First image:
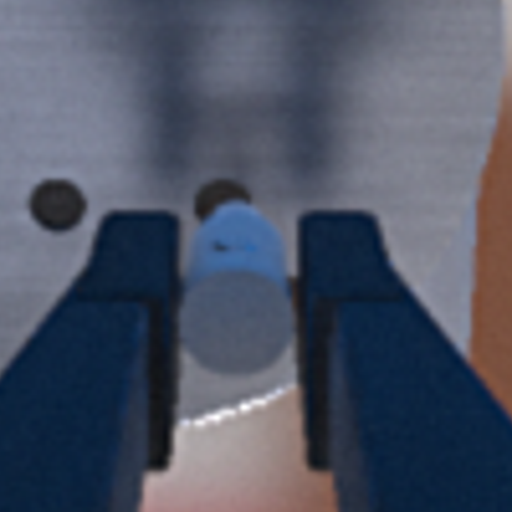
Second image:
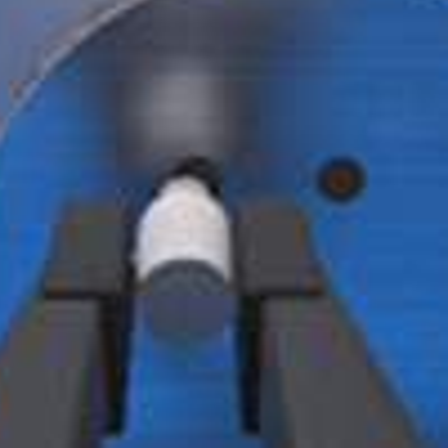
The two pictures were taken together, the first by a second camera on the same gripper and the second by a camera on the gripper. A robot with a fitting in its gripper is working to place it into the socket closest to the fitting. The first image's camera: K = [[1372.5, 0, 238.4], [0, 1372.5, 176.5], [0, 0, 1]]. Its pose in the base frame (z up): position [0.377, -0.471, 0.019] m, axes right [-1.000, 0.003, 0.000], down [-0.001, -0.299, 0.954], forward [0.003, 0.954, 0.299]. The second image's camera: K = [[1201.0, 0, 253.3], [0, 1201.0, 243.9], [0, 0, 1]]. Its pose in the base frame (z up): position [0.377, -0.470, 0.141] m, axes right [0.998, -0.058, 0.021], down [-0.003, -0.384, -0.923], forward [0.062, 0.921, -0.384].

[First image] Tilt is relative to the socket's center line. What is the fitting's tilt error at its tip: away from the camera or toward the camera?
The tip is off by 1.9° away from the camera.

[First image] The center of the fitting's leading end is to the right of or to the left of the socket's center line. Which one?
right

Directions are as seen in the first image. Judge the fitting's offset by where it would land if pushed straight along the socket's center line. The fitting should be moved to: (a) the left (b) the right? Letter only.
a
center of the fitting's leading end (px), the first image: (236,228)
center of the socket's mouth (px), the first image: (222,205)
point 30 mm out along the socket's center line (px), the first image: (219,288)
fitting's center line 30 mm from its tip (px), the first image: (236,312)
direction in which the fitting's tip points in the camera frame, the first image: [0.00, -0.27, 0.96]
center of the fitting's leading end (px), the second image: (184,200)
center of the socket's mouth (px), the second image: (196,179)
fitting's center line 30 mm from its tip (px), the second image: (185,291)
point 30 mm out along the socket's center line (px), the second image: (199,255)
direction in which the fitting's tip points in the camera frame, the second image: [-0.05, -0.41, 0.91]
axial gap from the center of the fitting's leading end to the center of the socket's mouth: 9 mm
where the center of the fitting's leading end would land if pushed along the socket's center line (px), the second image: (184,179)
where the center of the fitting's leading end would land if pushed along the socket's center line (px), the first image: (236,206)
